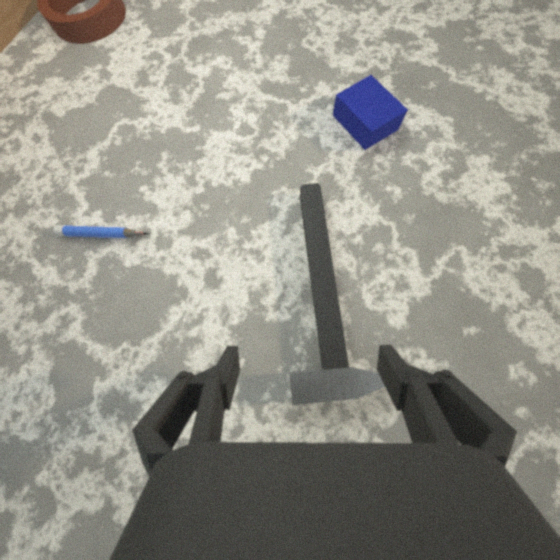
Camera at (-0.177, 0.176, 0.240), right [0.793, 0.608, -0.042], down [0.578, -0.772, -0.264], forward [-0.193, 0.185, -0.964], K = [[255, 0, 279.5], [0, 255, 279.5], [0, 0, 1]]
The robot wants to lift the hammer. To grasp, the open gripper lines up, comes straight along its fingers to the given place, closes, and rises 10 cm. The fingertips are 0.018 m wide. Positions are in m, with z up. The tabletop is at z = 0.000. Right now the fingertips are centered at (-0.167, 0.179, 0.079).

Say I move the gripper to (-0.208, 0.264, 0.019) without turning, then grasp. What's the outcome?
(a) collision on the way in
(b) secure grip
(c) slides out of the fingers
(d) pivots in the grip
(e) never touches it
d

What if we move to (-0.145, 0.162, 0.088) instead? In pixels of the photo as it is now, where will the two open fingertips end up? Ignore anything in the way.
(246, 410) and (400, 410)

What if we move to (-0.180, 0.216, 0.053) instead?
(264, 304) and (377, 303)

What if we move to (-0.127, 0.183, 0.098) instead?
(297, 403) and (465, 403)

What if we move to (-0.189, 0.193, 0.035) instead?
(239, 324) and (344, 323)

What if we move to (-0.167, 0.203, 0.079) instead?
(264, 326) and (398, 324)

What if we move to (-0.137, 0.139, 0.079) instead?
(234, 451) and (385, 452)

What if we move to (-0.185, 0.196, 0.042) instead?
(245, 322) and (353, 321)

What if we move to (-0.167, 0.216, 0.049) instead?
(278, 316) and (391, 314)
